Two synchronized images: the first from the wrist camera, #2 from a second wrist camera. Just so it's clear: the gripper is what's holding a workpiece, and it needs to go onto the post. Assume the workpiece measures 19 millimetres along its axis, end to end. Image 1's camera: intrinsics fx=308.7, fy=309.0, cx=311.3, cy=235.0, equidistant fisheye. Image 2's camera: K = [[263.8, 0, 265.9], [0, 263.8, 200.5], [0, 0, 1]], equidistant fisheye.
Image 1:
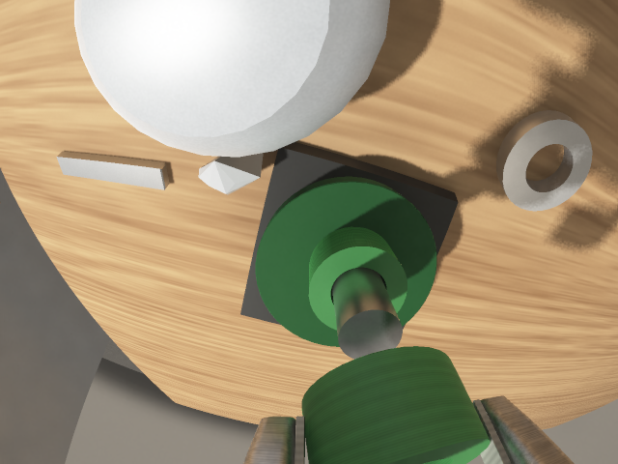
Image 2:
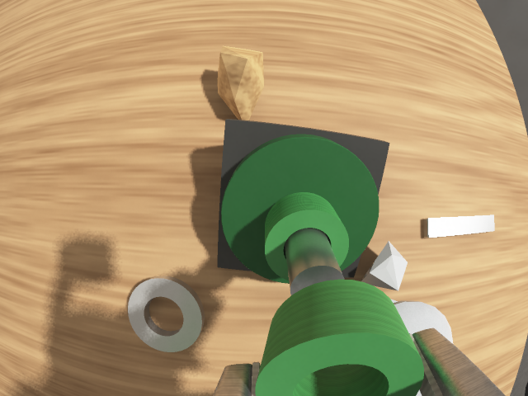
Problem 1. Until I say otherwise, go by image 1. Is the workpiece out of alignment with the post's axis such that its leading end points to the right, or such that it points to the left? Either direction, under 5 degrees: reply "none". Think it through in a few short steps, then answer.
Leading end at (379, 393)
10 mm back along its center line: (392, 436)
If it were straight, that would be at (387, 432)
The difference has a component of 3.1 px to the right
At about 5.42 px/mm, that's 3.1 / 5.42 = 0.6 mm
Its rear end leans asin(0.6 / 10) = 3° that way, so its leading end points to the left
So: none

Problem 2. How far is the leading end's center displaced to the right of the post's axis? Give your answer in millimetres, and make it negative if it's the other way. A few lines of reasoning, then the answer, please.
Leading end at (379, 393), post at (370, 336)
Gap along the axis ≈ 19.4 mm
Pushed straight on, it lands at (366, 337)
Its miss has a component of 4.7 px to the left
Scale that way ≈ 3.93 px/mm
Offset = 4.7 / 3.93 = 1.2 mm
So: -1.2

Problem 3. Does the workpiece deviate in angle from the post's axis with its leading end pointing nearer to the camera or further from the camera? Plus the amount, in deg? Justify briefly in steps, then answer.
If it were straight, the workpiece would be seen about 50° from end-on
It's seen about 64° from end-on
Its rear end leans 64 - 50 = 14° further from the camera, so its leading end points nearer to the camera
So: 14 degrees nearer
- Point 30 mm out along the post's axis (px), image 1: (395, 433)
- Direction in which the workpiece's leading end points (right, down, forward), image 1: [-0.12, -0.52, 0.85]
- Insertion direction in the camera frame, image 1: [0.00, -0.33, 0.94]
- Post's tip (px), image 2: (317, 288)
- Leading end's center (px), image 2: (335, 335)
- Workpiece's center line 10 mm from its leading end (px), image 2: (338, 363)
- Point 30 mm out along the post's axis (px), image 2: (338, 372)
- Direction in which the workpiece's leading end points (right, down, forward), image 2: [0.15, -0.17, 0.97]
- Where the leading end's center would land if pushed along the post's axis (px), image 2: (321, 287)
